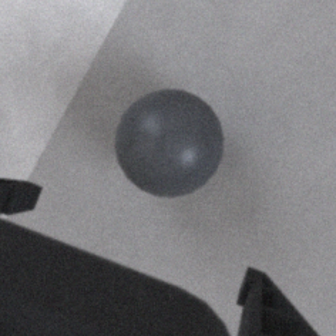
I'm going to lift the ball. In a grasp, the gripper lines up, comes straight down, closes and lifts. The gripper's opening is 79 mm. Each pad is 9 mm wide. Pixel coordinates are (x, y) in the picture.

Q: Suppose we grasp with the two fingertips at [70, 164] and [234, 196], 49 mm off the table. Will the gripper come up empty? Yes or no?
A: Yes
